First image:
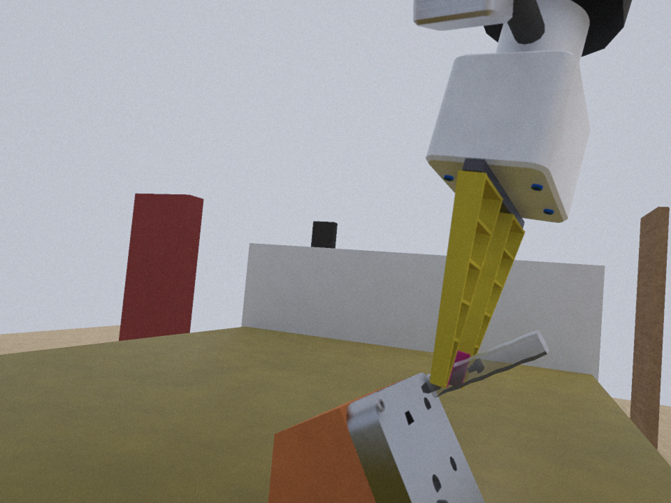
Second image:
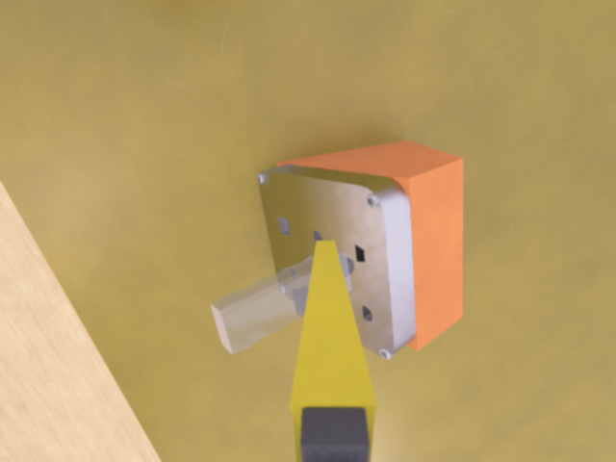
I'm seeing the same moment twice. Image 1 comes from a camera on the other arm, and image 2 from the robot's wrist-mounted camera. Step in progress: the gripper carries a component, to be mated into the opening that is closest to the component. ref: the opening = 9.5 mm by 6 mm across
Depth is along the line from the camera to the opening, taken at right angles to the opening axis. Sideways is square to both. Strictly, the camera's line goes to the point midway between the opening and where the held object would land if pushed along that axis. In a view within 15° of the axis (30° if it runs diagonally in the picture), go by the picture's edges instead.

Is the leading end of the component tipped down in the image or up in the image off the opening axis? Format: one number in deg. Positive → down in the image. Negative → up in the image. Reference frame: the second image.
0
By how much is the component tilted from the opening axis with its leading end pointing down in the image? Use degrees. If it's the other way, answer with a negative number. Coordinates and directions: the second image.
0
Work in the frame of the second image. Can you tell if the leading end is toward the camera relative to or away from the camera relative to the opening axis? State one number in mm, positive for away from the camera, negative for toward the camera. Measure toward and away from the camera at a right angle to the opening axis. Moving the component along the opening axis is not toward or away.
-11.2
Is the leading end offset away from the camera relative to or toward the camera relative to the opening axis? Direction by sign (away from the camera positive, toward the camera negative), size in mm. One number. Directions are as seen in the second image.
-11.2
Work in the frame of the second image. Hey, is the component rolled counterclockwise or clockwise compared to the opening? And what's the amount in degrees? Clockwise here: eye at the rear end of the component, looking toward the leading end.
Counterclockwise, 3°
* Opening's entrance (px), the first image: x=409, y=417
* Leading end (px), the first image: x=423, y=388
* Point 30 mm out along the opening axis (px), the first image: x=463, y=397
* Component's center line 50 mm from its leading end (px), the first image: x=521, y=350
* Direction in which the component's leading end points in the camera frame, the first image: [-0.81, 0.45, 0.37]
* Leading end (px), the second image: x=351, y=263
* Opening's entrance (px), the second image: x=360, y=254
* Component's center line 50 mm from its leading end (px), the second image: x=247, y=316
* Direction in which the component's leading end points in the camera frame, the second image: [0.79, -0.32, 0.51]
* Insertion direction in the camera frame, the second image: [0.79, -0.32, 0.51]
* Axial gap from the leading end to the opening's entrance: 14.4 mm
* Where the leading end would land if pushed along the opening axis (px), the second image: x=375, y=251
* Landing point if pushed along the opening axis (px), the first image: x=397, y=398
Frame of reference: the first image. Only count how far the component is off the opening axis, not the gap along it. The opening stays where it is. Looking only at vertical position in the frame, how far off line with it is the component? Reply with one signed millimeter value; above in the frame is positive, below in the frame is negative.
+10.1 mm
